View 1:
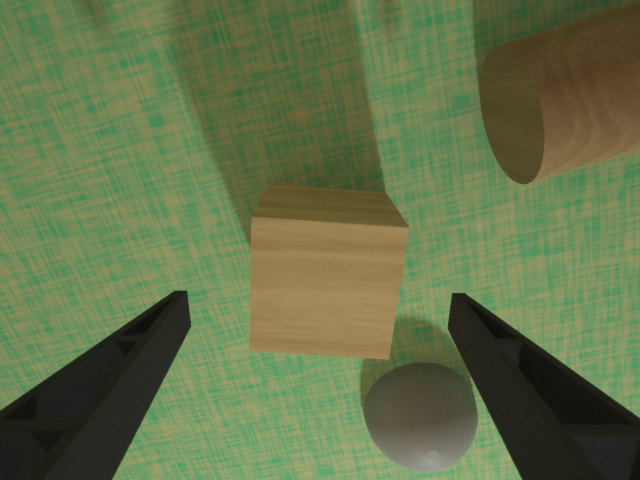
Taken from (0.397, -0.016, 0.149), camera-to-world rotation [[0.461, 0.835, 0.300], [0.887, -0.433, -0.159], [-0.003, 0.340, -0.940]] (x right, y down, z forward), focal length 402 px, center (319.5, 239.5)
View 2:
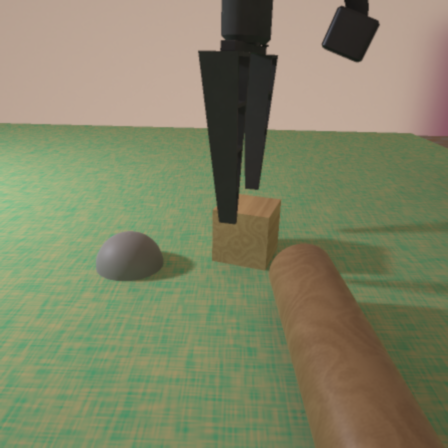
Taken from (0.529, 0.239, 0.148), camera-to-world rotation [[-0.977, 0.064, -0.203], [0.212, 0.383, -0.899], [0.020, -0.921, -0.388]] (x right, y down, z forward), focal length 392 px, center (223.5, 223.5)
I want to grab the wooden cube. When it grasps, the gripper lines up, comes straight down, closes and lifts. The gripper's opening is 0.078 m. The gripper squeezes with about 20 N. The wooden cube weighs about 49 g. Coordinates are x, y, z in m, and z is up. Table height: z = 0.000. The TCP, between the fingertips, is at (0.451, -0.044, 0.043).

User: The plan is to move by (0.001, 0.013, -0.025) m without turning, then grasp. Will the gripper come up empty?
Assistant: No

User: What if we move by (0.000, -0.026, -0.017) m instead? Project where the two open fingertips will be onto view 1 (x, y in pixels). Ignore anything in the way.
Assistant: (142, 314) and (366, 316)

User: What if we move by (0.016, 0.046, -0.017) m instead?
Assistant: (347, 264) and (581, 266)

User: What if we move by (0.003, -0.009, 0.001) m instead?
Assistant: (168, 330) and (426, 332)

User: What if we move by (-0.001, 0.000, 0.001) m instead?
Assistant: (185, 307) and (449, 309)

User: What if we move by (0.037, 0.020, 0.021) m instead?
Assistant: (302, 426) and (592, 428)

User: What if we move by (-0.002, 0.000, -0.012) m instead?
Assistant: (196, 285) and (436, 287)
